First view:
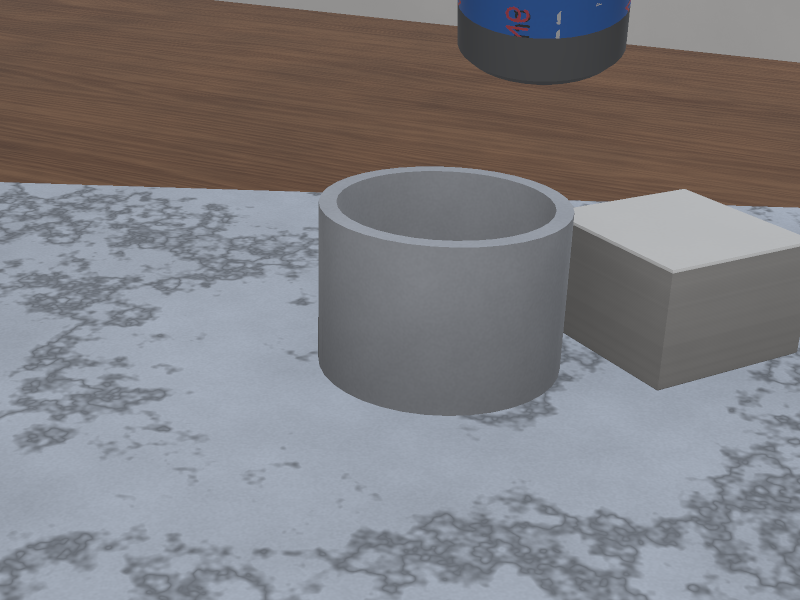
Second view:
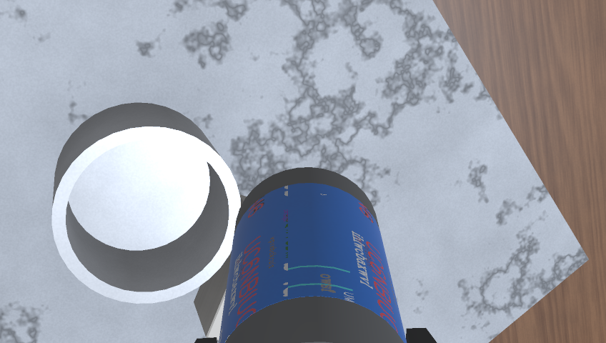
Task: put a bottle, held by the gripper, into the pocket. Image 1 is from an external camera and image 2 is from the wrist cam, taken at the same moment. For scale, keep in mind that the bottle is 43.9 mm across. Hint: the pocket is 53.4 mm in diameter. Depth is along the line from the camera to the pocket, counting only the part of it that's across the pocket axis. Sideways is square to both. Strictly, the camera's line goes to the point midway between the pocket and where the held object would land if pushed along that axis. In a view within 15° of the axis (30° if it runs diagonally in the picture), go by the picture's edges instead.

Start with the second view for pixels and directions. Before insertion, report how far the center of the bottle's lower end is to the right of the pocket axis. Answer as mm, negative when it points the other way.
+41.4

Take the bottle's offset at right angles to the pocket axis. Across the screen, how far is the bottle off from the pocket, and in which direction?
41.4 mm to the right
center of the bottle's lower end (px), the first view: x=540, y=47
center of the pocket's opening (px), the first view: x=446, y=202
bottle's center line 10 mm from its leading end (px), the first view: x=542, y=12
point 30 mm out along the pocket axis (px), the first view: x=452, y=80
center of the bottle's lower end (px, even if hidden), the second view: x=306, y=230
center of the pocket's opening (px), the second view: x=149, y=217
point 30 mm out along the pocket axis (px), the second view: x=159, y=250
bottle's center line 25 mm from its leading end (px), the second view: x=308, y=271
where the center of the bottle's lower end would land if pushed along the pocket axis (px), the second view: x=280, y=199
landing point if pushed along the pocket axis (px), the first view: x=532, y=162

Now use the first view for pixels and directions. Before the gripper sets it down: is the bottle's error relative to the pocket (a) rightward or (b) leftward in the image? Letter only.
a

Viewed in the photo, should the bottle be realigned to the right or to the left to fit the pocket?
Left

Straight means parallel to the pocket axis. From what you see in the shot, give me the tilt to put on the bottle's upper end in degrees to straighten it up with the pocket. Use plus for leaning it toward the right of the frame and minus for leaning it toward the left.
2°
